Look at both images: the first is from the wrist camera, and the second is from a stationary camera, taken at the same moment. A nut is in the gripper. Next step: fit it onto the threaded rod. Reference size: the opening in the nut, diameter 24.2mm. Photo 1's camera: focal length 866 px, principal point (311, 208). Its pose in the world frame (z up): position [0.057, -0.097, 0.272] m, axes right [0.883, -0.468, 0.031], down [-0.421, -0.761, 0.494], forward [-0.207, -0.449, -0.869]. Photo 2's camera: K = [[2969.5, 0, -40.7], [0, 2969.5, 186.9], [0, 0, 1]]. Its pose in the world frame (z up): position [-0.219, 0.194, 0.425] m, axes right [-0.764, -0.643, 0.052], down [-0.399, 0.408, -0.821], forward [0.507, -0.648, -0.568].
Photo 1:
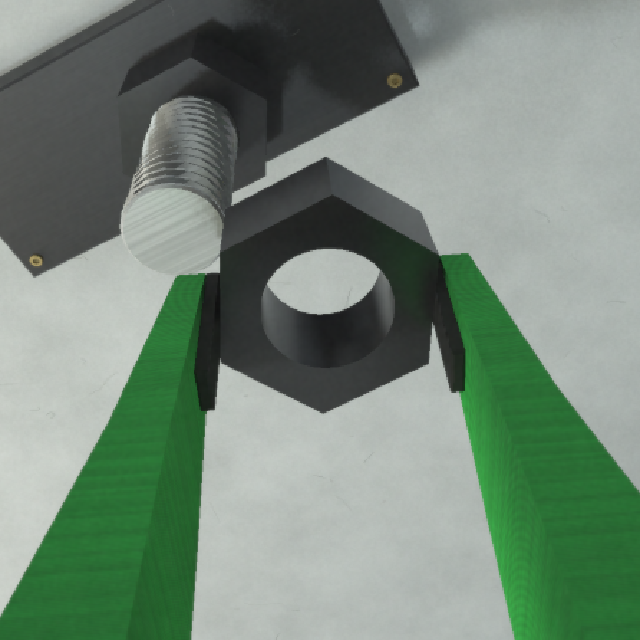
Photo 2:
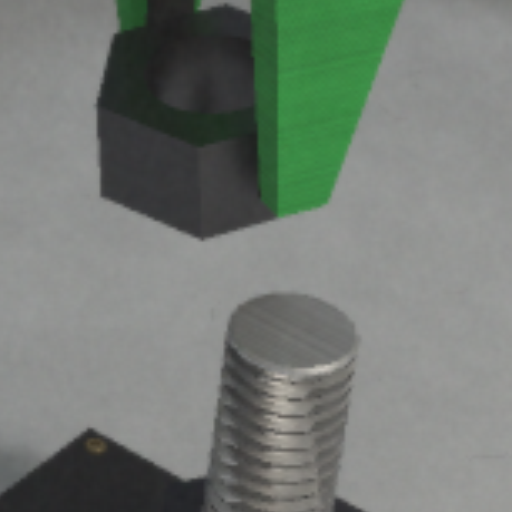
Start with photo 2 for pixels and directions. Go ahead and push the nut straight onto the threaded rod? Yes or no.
No. Tilt the nut's tail end 7 deg right and 3 deg to the far side, pivoting on its leading end. Move the nut 17.6 mm right and 25.9 mm to the near side. Then push it straight on.

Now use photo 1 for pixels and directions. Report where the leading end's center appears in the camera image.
(321, 260)

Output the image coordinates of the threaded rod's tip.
(174, 232)

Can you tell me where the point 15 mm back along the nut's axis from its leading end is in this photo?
(325, 295)

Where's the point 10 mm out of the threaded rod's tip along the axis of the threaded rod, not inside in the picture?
(168, 258)

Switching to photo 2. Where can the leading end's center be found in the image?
(215, 166)

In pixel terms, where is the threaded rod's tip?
(293, 329)

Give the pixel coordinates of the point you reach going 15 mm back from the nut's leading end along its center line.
(213, 98)

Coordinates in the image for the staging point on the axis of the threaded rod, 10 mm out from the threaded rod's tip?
(300, 283)

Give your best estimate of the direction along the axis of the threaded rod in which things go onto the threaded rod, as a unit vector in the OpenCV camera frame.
[-0.05, 0.82, 0.57]

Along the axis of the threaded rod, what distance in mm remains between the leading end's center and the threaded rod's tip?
14.7 mm

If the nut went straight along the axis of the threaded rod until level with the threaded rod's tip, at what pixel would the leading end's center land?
(207, 232)

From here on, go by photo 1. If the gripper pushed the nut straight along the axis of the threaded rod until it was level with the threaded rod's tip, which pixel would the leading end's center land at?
(318, 223)
